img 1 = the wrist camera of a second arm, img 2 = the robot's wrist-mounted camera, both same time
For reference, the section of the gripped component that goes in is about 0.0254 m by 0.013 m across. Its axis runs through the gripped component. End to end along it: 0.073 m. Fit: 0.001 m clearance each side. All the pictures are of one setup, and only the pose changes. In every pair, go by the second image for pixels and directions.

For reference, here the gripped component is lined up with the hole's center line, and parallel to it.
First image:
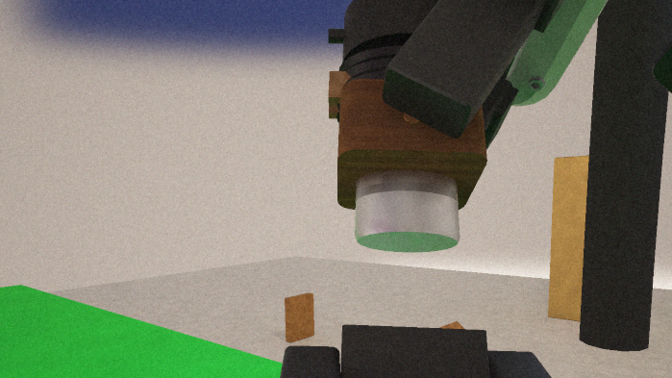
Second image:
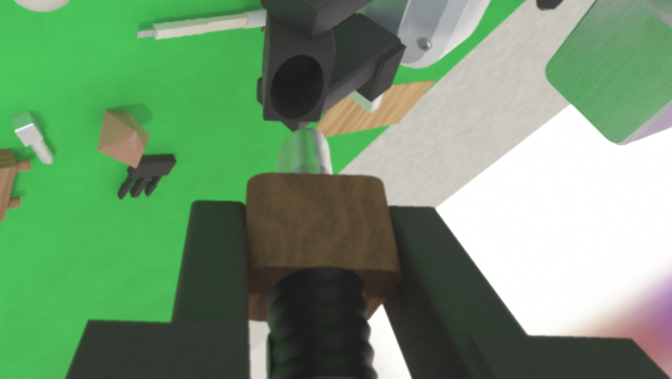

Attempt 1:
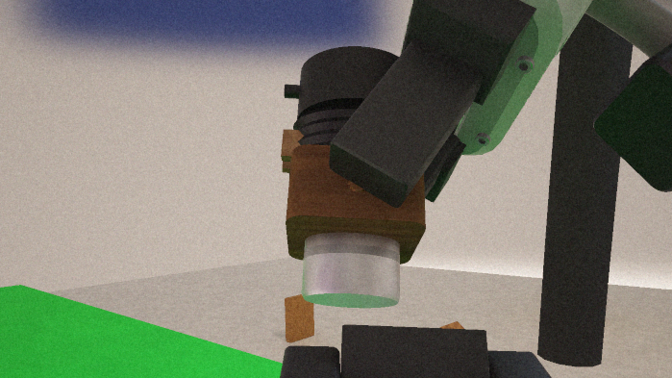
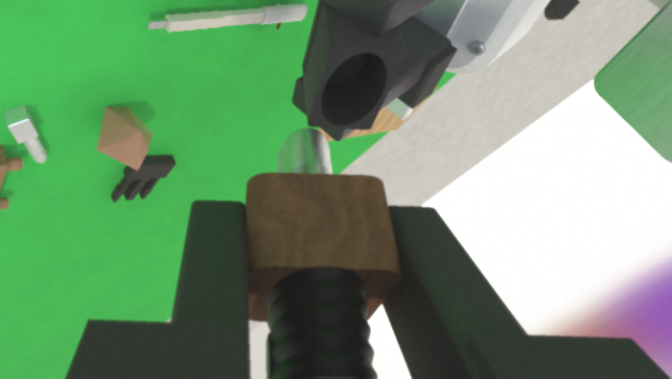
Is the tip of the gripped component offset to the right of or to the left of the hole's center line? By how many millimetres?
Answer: 14.5 mm left
